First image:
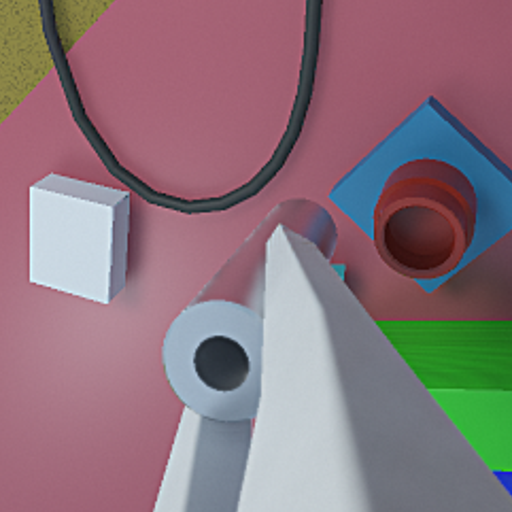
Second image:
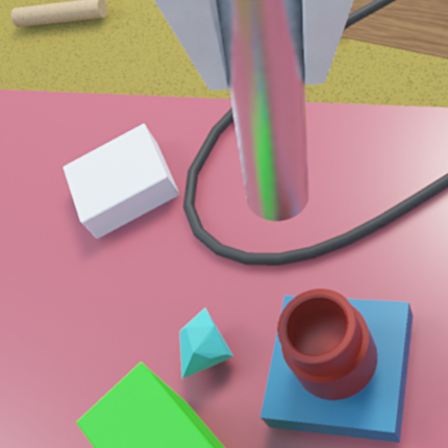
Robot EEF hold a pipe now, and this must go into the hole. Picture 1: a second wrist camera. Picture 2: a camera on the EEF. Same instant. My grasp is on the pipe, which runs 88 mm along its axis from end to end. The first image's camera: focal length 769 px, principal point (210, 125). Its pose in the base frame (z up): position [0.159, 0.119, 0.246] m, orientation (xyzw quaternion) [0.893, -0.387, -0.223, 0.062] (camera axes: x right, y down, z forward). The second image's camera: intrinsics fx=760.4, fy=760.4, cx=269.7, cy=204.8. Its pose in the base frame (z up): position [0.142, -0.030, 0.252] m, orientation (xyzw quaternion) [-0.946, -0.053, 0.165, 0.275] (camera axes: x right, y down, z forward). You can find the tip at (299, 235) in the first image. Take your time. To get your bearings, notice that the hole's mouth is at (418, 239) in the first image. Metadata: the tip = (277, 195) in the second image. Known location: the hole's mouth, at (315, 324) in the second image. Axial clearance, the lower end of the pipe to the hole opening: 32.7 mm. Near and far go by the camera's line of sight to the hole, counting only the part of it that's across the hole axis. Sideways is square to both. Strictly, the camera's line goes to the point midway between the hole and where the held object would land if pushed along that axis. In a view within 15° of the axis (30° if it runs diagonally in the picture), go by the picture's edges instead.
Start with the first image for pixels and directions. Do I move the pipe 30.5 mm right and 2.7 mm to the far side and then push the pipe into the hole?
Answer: Not yet. Swing the pipe's tail end 13° to the far side, pivoting on its tip. Then make that move, and guide it straight in.
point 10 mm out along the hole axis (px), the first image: (414, 254)
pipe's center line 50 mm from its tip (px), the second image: (267, 84)
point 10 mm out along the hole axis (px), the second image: (308, 311)
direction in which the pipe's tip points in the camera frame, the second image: [0.06, 0.57, 0.82]
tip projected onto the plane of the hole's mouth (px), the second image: (303, 246)
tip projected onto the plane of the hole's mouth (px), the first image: (326, 191)

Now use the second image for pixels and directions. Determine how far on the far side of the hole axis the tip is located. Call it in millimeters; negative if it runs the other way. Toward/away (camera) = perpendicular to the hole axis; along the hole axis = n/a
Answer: 29.3
